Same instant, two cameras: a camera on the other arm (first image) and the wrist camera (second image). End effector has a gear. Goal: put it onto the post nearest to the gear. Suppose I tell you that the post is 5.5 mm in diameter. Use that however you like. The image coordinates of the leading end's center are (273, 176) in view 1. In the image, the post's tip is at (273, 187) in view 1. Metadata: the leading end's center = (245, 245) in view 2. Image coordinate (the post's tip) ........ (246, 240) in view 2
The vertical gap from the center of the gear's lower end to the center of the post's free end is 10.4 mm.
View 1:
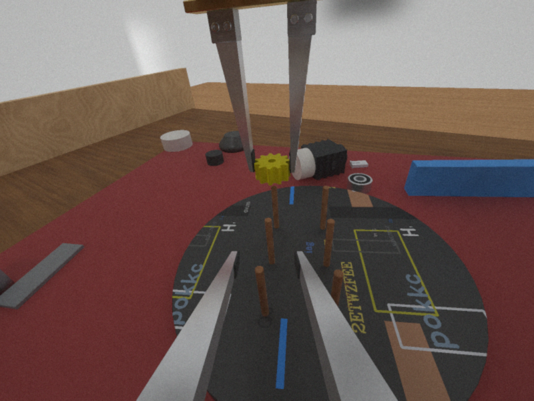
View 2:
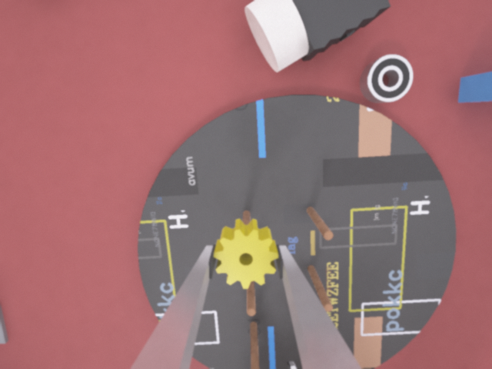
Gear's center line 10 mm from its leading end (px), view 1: (272, 166)
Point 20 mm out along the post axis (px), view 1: (272, 167)
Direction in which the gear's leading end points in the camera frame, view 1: [0.07, 0.82, 0.57]
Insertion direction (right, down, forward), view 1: [0.07, 0.82, 0.57]
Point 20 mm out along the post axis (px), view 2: (246, 256)
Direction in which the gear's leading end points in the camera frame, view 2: [0.00, -0.22, 0.98]
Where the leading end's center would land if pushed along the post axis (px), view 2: (245, 238)
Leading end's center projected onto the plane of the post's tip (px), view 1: (273, 186)
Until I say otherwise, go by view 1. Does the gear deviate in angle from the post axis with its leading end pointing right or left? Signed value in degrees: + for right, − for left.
0
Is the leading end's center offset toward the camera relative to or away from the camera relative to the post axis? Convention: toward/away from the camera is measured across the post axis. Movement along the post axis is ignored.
Away
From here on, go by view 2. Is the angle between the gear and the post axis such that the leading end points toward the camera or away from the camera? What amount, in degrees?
0°
